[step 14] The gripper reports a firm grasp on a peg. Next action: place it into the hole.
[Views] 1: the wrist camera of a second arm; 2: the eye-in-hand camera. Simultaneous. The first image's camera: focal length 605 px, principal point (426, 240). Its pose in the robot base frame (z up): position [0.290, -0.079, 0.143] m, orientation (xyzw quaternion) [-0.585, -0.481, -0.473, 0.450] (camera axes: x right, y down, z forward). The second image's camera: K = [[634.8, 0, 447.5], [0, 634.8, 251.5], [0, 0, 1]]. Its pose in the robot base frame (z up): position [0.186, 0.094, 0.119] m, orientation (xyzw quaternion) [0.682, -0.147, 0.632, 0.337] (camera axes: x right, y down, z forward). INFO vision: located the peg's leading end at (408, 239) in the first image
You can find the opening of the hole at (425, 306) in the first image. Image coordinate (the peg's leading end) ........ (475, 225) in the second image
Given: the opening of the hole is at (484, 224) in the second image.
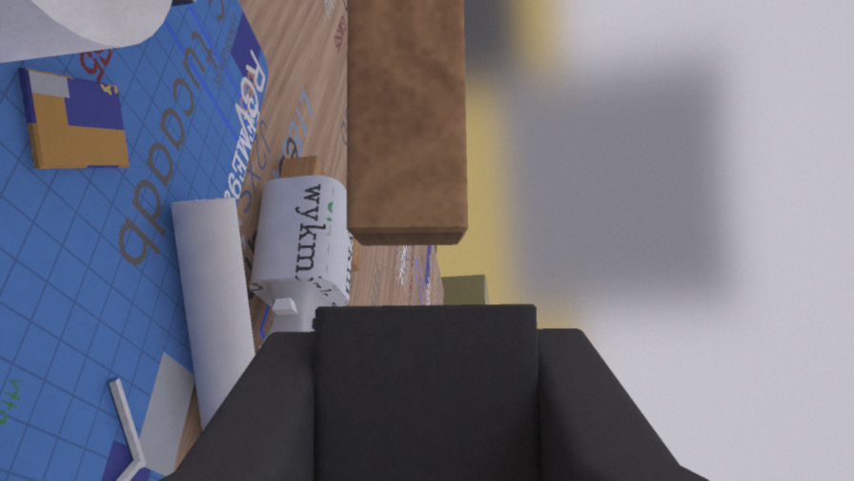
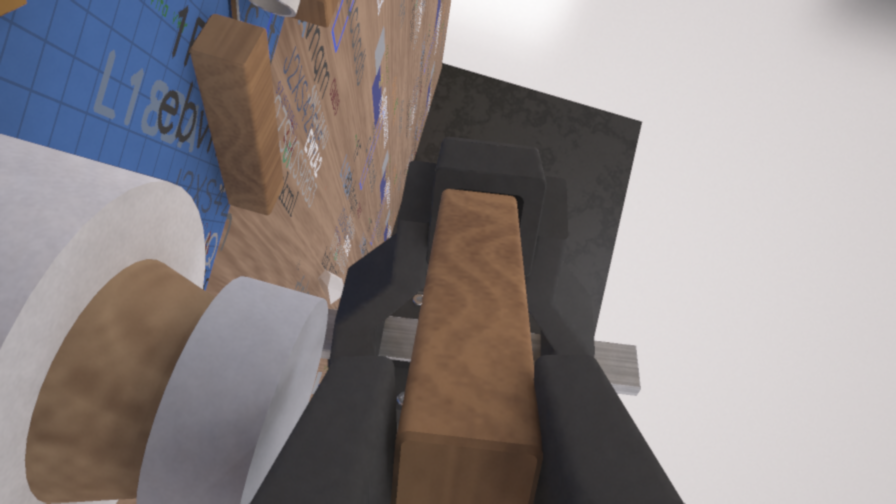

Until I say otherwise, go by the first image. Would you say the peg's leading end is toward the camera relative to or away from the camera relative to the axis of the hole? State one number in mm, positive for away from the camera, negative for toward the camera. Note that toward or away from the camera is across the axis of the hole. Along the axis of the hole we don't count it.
3.8
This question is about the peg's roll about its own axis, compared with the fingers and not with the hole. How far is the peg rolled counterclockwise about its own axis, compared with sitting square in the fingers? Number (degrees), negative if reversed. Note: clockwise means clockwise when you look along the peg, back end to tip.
-7
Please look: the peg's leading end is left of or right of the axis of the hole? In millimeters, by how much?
2.4 mm left
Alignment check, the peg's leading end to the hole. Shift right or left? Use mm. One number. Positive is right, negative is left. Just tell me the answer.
2.4
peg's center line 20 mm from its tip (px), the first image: (407, 108)
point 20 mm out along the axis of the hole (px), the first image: (424, 165)
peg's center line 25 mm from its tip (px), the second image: (473, 278)
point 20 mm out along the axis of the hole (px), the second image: (483, 262)
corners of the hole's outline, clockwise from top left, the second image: (452, 187), (525, 196), (514, 260), (445, 252)
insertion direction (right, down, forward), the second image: [0.06, -0.44, 0.90]
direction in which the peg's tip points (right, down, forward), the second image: [0.06, -0.44, 0.90]
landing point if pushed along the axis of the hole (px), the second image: (476, 209)
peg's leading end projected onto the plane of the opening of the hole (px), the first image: (409, 306)
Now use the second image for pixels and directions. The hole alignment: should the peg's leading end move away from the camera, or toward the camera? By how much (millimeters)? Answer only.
4.0 mm away
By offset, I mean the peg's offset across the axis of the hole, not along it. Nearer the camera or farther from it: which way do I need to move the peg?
Farther from it.
